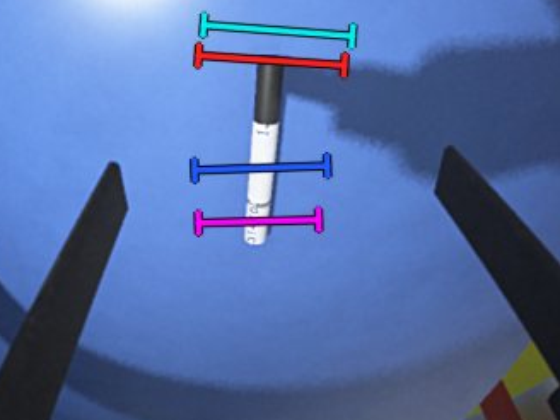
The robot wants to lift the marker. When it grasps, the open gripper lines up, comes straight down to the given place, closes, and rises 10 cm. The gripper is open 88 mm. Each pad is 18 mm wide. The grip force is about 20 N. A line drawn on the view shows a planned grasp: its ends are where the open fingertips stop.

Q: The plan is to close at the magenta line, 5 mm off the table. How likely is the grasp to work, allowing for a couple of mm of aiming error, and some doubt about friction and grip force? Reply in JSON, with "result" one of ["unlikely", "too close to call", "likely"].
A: {"result": "likely"}
